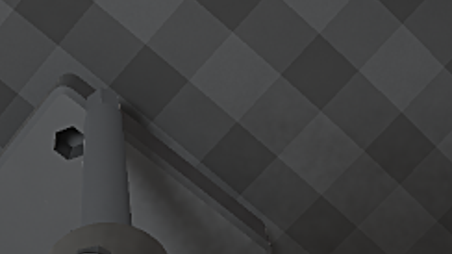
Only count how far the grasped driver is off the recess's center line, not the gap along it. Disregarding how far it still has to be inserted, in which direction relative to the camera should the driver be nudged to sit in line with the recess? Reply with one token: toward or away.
away
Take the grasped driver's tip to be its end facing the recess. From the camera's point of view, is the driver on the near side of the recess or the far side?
The near side.
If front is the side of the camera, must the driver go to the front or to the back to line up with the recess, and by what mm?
To the back, 9.6 mm.
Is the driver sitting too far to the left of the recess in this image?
No
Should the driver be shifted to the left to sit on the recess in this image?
Yes
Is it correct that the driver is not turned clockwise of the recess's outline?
Yes
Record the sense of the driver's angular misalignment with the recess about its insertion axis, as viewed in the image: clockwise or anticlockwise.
anticlockwise
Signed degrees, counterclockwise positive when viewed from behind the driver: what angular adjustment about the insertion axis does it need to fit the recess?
-15
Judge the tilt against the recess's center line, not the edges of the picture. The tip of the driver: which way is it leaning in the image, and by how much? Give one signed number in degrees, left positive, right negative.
5°
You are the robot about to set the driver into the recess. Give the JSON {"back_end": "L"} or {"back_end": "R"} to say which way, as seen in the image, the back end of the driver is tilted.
{"back_end": "R"}
